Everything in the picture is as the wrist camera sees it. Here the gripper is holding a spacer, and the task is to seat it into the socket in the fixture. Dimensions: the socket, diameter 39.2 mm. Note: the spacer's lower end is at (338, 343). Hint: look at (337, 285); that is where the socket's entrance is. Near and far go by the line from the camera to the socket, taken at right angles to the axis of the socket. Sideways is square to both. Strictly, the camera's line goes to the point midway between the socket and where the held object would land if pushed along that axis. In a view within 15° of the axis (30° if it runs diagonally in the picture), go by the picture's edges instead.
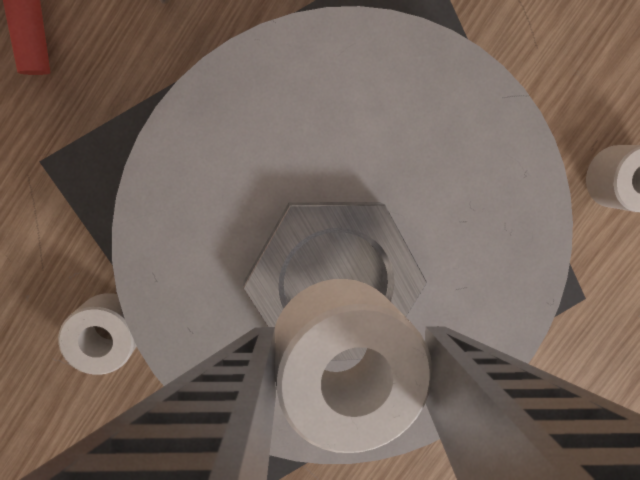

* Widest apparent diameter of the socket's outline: 106 px
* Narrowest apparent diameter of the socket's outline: 101 px
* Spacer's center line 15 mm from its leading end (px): (349, 367)
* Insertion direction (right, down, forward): [-0.12, -0.19, 0.98]
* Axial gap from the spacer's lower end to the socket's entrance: 50.5 mm
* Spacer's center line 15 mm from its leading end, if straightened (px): (347, 368)
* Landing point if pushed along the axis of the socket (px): (317, 288)
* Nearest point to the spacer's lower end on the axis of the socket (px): (365, 338)
